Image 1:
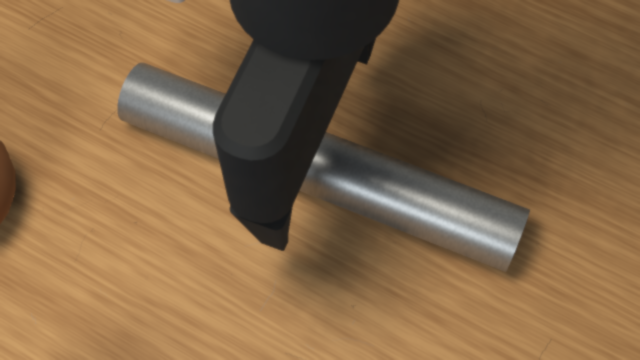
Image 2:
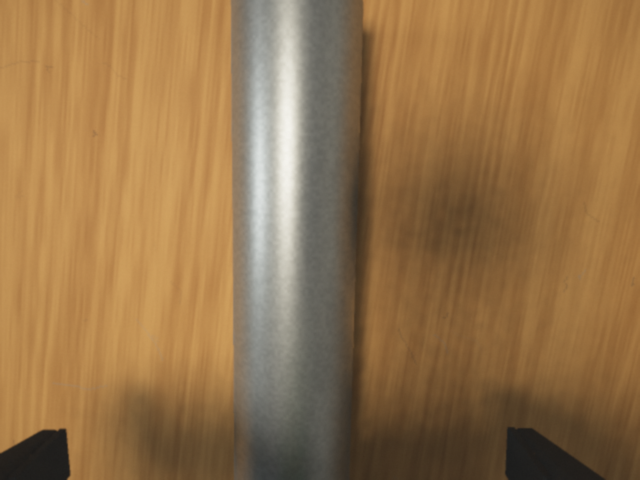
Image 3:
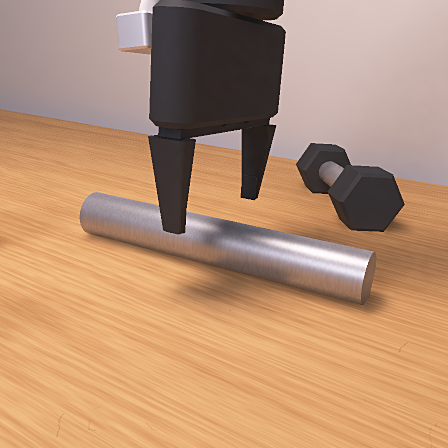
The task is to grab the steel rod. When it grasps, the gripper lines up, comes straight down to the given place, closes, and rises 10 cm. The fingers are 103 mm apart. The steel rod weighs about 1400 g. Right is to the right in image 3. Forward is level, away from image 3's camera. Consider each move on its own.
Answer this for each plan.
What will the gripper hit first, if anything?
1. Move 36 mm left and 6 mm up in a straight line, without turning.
Nothing
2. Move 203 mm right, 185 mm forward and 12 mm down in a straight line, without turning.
The dumbbell
